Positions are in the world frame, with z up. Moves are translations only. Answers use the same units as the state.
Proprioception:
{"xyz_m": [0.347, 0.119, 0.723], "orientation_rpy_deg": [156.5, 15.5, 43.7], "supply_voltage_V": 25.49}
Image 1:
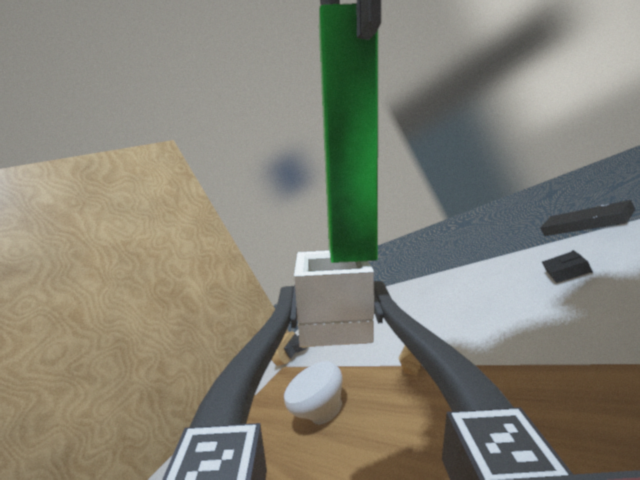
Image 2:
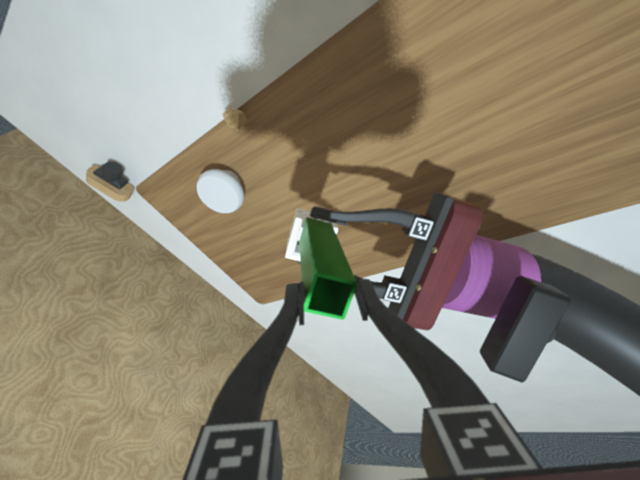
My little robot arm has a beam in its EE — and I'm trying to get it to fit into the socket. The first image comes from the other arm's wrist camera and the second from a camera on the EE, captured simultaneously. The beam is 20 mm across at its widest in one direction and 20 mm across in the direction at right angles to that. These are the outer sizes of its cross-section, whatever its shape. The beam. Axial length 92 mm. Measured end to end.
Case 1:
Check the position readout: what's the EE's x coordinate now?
0.347
